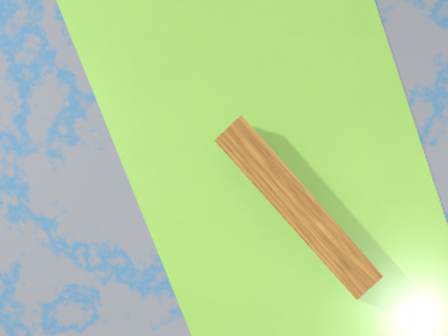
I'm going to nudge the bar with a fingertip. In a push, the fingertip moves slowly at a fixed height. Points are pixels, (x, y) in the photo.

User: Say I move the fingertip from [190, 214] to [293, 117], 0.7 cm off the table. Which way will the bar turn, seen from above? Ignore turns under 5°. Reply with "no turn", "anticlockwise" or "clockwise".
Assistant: clockwise
